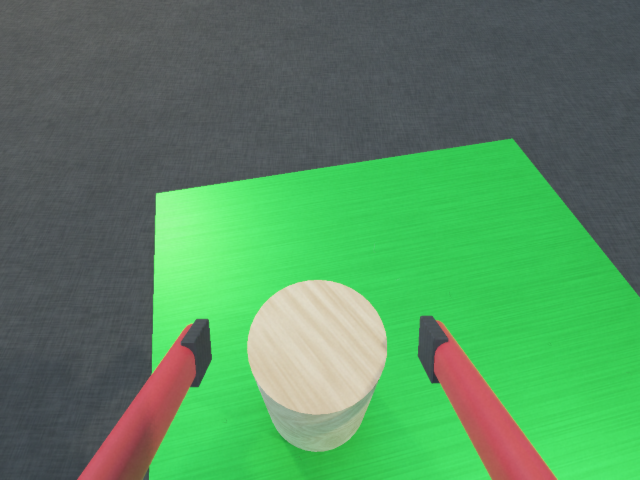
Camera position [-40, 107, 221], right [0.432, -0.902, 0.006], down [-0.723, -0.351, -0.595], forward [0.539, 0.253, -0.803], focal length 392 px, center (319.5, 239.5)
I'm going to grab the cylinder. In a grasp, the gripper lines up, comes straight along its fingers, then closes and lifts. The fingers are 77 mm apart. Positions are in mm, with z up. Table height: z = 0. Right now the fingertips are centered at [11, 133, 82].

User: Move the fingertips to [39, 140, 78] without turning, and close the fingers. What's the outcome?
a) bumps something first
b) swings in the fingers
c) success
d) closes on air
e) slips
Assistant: e
